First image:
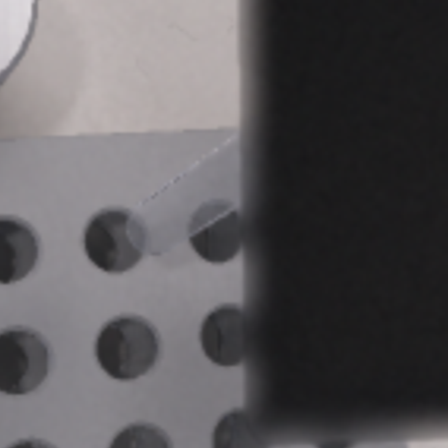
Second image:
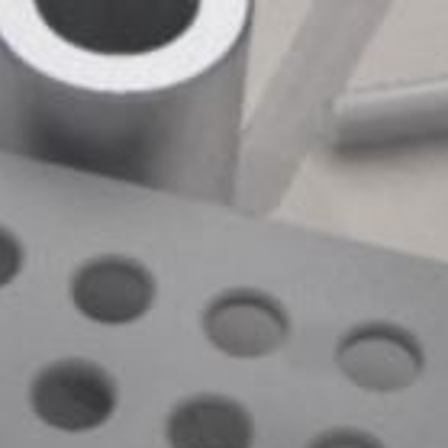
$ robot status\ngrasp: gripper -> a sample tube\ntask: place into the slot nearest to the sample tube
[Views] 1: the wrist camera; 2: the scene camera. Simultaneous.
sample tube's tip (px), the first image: (148, 231)
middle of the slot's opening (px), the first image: (116, 241)
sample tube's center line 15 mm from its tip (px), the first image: (198, 197)
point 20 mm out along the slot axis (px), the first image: (146, 230)
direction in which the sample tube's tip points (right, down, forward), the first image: [-0.61, 0.30, 0.73]
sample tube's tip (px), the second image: (245, 196)
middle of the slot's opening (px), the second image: (245, 322)
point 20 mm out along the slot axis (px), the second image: (256, 230)
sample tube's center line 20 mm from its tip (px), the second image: (305, 87)
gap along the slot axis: 27.4 mm
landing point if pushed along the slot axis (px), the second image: (230, 323)
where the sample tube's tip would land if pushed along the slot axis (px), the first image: (106, 246)
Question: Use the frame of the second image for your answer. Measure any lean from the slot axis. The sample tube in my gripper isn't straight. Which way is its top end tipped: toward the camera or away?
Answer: Away from the camera.
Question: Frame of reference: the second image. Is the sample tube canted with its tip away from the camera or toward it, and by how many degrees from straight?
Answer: Tip toward the camera, 10°
